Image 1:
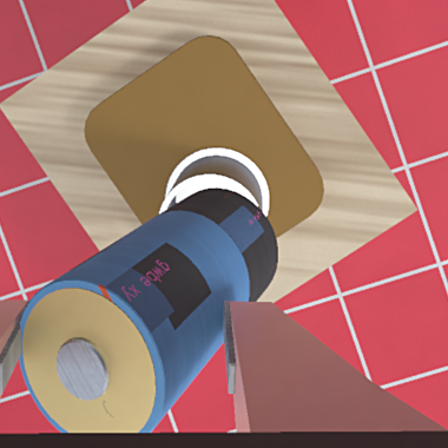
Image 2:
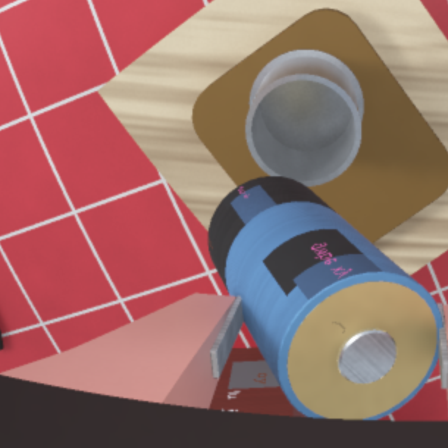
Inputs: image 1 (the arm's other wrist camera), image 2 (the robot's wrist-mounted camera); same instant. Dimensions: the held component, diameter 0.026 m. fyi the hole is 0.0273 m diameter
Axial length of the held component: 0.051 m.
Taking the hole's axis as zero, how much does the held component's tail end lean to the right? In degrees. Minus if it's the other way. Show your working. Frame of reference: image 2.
Tip at (269, 235)
50 mm back along its center line: (365, 354)
If it were straight, that would be at (246, 378)
The difference has a component of 116.4 px to the right
At about 7.08 px/mm, that's 116.4 / 7.08 = 16.4 mm
Its tail end leans asin(16.4 / 50) = 19° that way, so its tip points to the left
=> +19
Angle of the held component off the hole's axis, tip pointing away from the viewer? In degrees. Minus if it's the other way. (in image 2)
+6
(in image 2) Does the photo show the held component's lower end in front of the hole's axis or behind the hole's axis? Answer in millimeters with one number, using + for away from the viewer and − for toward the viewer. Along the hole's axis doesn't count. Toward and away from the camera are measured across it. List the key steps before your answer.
Image 2: tip at (269, 235), hole at (303, 131)
Image 1: tip at (222, 245), hole at (210, 227)
Let g be the gap along the axis, d the offset away from image 2's camera, and s the offset to the right in image 2
s ≈ -4.3 mm
In image 2 it looks 22.2 mm out along the axis: 0.27 g + 0.96 d + 0.04 s = 22.2
In image 1 it looks 3.0 mm out along the axis: 0.33 g - 0.94 d + 0.05 s = 3.0
Solving: g = 42.3 mm, d = 11.4 mm
=> +11.4
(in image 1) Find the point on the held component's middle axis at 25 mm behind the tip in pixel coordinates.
(167, 293)
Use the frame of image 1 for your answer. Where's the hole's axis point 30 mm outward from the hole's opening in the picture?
(199, 267)
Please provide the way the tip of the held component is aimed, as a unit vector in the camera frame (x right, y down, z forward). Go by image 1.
[0.40, -0.08, 0.91]
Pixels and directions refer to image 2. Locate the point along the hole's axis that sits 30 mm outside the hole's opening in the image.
(299, 168)
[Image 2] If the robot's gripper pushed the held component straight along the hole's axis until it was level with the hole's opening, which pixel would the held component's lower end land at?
(281, 169)
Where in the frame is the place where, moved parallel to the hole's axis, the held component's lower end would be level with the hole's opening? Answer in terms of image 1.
(232, 192)
